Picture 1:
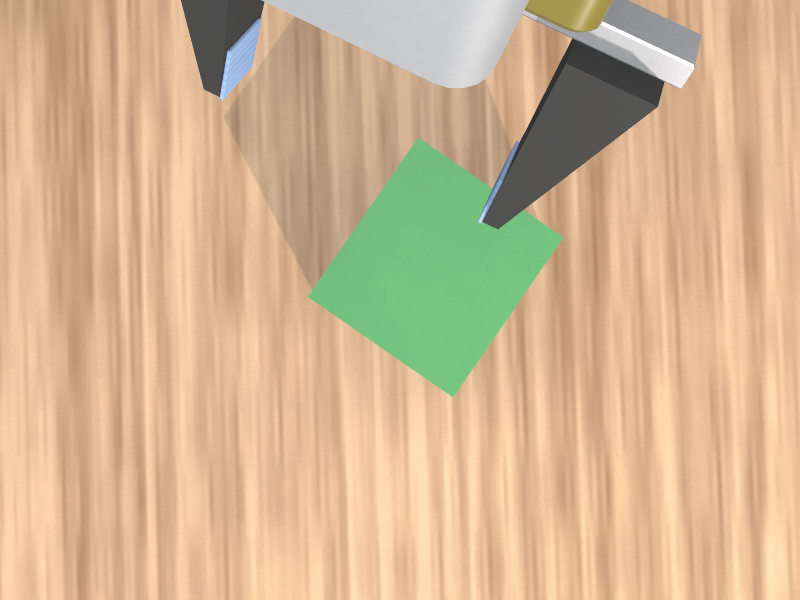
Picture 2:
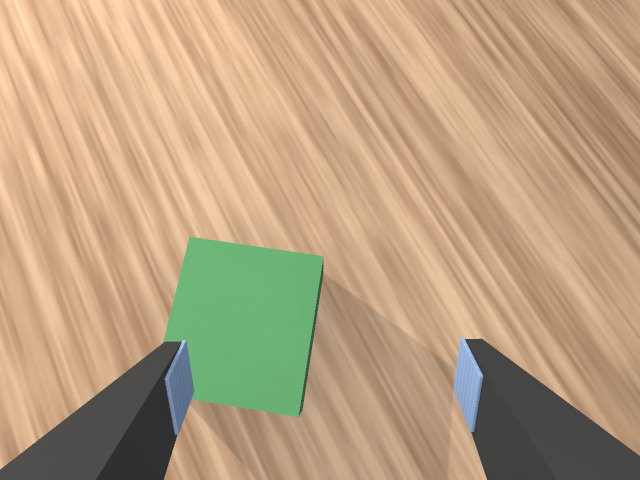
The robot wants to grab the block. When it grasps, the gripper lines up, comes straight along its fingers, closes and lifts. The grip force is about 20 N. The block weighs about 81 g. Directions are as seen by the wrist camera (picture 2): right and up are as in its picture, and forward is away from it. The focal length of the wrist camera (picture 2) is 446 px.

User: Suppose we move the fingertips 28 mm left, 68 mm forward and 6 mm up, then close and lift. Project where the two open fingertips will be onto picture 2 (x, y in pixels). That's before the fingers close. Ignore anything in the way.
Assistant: [170, 305] and [337, 304]

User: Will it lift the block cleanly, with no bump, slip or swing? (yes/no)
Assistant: yes
